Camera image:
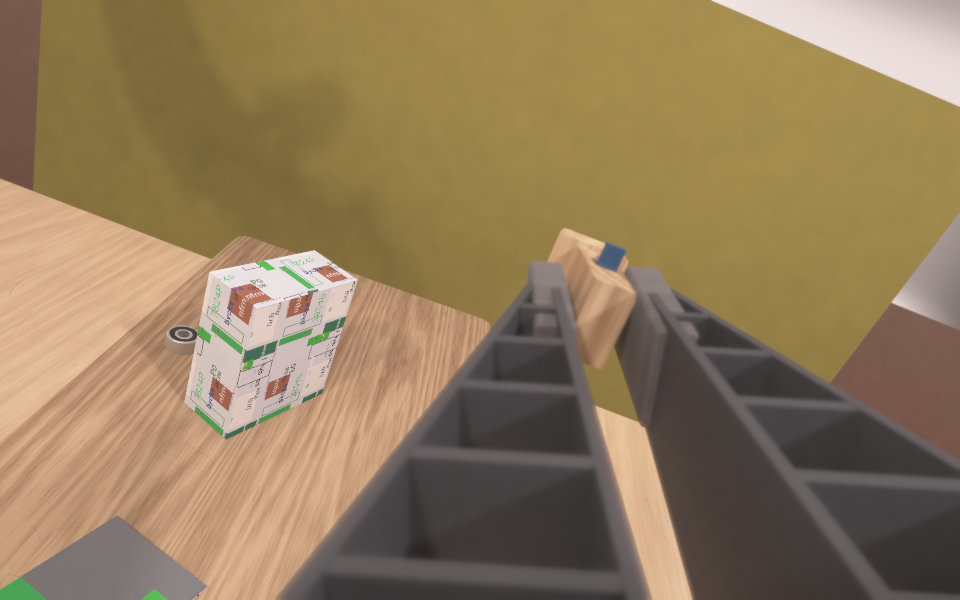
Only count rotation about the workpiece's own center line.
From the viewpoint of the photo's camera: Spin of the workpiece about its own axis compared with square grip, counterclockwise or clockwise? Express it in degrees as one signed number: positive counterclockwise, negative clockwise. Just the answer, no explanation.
-18.1

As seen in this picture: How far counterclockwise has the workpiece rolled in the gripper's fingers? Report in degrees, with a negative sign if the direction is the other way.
-18.1

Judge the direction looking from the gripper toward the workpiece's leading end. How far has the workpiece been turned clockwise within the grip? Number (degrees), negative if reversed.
18.1

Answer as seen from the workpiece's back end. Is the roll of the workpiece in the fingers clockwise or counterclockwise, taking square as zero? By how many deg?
clockwise, 18.1°
